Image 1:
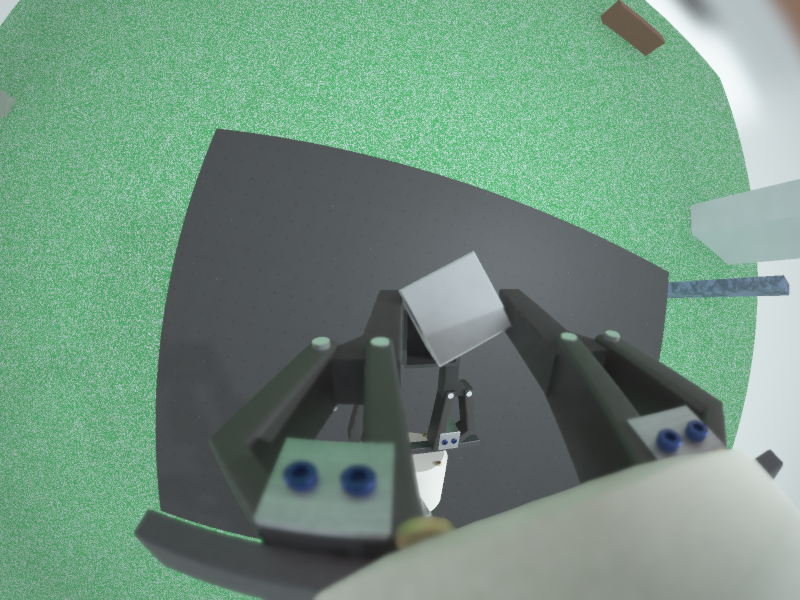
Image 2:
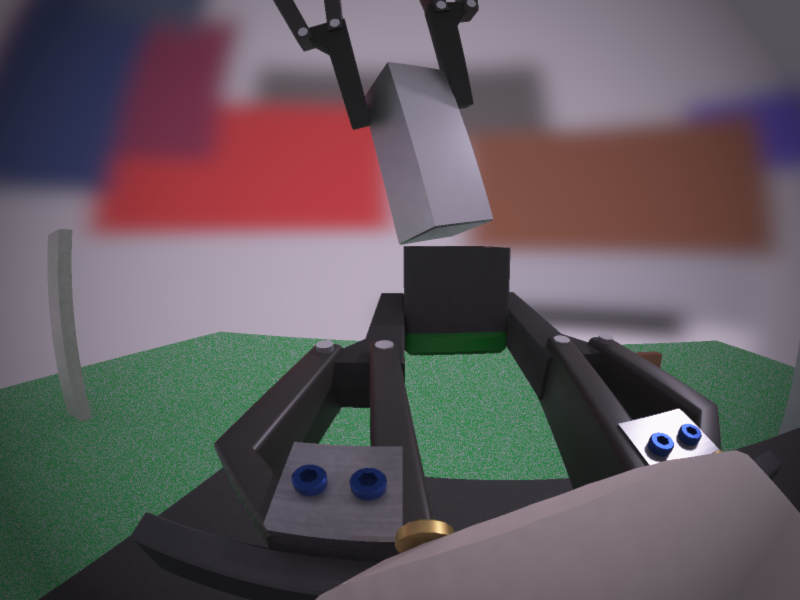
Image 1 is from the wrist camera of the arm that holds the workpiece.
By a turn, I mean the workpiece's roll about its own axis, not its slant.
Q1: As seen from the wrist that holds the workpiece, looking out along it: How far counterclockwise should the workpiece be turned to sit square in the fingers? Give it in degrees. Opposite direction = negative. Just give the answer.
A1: -27.6

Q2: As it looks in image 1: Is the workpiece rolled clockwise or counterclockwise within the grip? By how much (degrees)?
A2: counterclockwise, 27.6°

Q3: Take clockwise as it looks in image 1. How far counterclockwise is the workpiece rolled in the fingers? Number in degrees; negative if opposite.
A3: 27.6

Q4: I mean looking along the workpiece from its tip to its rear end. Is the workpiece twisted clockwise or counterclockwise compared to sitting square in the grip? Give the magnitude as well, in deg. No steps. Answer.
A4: clockwise, 27.6°
